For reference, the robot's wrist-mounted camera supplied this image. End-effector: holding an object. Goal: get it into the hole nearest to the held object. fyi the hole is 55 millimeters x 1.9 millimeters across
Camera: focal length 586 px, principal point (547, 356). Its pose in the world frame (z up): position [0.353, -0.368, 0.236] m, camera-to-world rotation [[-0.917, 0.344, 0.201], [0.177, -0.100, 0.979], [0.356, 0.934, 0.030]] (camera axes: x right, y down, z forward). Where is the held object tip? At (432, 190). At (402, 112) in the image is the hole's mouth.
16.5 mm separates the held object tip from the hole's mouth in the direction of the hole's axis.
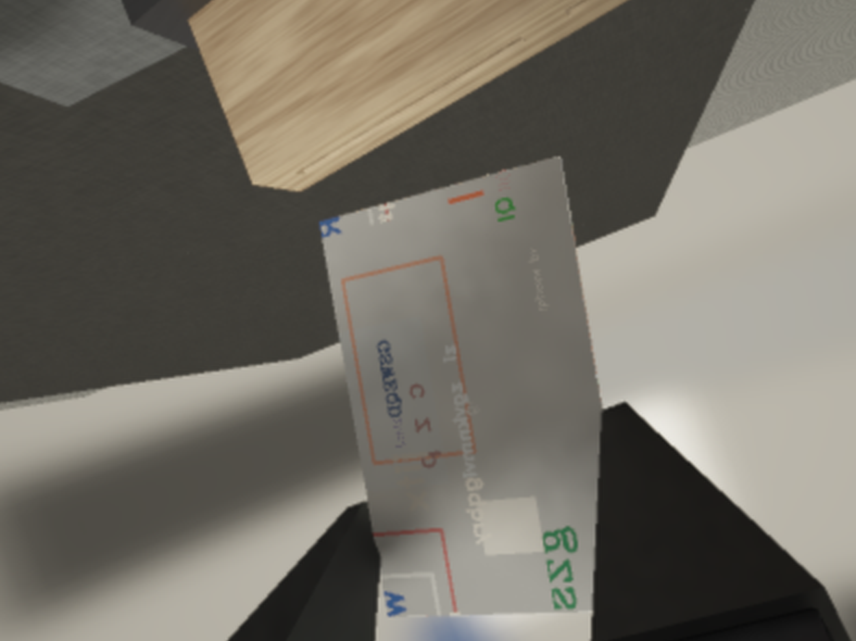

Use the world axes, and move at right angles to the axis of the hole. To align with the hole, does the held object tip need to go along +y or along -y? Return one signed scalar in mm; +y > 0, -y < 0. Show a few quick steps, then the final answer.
Move right ≈ 0.1 mm, along [-0.96, 0.28, 0.00]
Move to the far side ≈ 0.1 mm, along [0.28, 0.96, 0.00]
y: 0.1 × 0.28 + 0.1 × 0.96 = 0.1 mm
=> 0.1
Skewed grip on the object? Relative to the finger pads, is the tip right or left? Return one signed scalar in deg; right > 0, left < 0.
13
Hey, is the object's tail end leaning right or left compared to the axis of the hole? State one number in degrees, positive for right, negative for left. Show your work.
Tip at (432, 190)
50 mm back along its center line: (474, 437)
If it were straight, that would be at (521, 423)
The difference has a component of 49.1 px left
At about 5.0 px/mm, that's 49.1 / 5.0 = 9.8 mm
Its tail end leans asin(9.8 / 50) = 11° that way, so its tip points right
=> -11
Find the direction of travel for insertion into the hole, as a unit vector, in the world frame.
[0.00, 0.00, -1.00]
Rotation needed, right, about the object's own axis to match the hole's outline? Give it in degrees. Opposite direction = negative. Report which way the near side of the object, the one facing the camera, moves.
-3
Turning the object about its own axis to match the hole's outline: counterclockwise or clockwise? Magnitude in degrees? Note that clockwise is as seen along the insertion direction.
3° counterclockwise
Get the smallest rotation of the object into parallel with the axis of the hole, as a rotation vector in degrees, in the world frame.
[-3, -11, 0]
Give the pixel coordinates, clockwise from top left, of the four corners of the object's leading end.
(324, 219), (552, 156), (553, 158), (327, 220)
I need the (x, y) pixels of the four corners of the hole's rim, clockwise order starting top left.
(300, 170), (517, 40), (520, 44), (307, 172)
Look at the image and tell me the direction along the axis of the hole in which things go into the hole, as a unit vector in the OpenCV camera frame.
[-0.36, -0.93, -0.03]
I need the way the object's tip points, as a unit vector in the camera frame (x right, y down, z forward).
[-0.17, -0.99, -0.01]
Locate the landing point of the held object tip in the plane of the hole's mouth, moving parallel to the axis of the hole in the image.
(401, 112)
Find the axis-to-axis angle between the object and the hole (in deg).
11
